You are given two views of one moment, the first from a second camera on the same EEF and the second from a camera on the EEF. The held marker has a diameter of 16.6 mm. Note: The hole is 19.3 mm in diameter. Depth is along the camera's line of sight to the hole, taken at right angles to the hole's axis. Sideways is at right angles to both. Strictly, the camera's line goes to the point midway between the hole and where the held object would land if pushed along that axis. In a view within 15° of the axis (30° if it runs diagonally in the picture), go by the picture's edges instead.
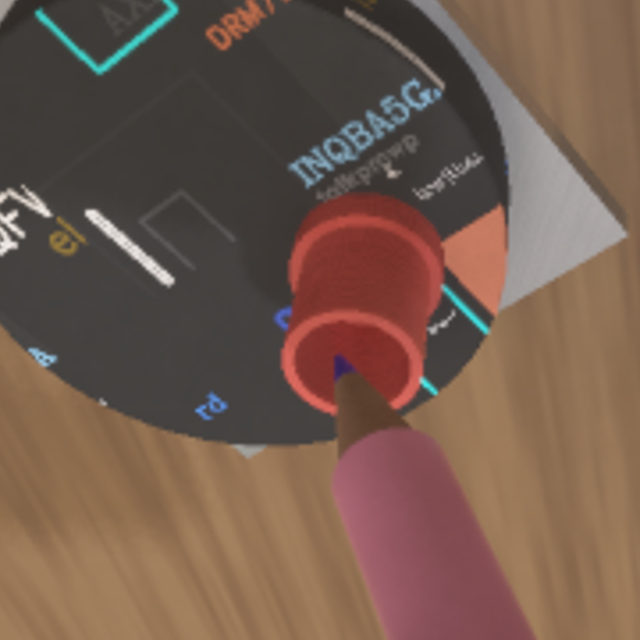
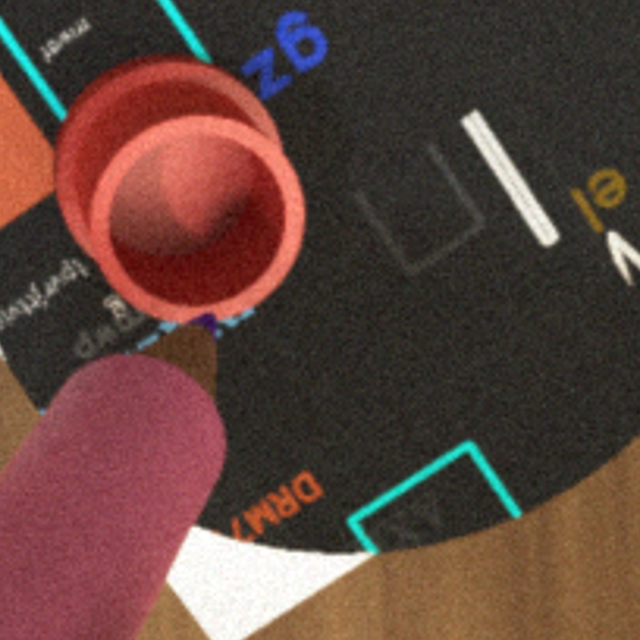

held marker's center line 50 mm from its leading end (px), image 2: [82, 527]
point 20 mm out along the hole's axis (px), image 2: [224, 267]
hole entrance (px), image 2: [197, 221]
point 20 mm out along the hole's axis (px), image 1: [339, 450]
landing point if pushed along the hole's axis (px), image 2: [198, 298]
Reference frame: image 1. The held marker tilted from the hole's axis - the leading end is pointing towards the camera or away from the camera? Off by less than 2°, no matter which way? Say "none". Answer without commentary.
away
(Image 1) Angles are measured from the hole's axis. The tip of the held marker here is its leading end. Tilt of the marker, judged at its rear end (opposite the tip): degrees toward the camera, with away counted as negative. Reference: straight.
11°
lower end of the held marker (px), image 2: [208, 318]
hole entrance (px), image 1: [352, 366]
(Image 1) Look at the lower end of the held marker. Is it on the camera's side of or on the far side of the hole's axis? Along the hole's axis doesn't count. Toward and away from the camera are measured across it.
camera's side
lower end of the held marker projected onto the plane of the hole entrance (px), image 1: [344, 325]
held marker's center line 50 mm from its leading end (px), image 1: [428, 564]
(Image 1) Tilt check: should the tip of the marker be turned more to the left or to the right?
right
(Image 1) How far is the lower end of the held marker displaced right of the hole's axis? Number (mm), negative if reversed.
-2
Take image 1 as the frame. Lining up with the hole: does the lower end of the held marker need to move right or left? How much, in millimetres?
right, 2 mm
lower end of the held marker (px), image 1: [338, 358]
